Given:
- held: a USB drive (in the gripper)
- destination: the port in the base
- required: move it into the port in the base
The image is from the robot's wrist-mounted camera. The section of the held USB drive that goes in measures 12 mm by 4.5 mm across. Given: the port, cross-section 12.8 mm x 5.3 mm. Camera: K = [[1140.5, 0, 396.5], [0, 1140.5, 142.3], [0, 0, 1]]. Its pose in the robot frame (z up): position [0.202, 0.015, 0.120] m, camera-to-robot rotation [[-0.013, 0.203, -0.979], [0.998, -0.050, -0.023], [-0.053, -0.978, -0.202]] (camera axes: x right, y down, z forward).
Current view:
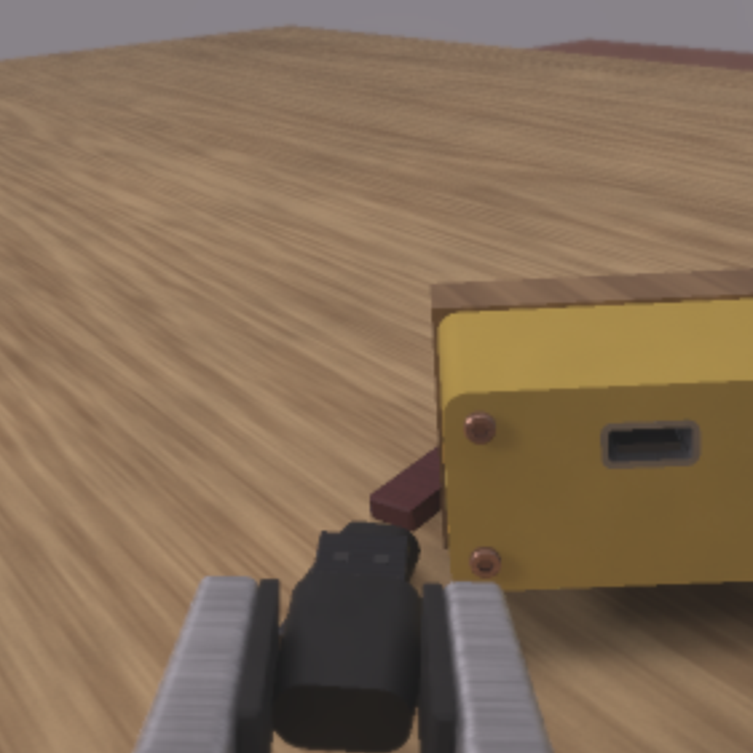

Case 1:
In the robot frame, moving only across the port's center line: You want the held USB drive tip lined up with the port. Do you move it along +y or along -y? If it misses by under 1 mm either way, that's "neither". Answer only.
+y
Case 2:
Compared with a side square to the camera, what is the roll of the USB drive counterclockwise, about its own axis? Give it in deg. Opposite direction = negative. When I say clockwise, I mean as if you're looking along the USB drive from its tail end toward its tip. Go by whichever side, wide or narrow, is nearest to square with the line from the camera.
+5
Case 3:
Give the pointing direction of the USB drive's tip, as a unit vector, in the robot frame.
[-1.00, 0.04, 0.04]
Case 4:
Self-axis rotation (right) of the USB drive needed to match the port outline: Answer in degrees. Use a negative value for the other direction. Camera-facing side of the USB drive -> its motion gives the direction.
-5
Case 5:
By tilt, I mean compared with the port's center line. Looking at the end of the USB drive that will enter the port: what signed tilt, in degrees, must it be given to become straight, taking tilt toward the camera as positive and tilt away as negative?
-2°
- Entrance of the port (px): (650, 444)
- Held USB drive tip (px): (364, 547)
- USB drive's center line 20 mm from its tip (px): (351, 646)
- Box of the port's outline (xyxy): [608, 426, 692, 462]
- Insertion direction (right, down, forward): [0.01, -0.20, 0.98]
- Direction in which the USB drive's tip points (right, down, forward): [0.05, -0.24, 0.97]
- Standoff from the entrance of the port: 21.3 mm
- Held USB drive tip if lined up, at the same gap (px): (682, 517)
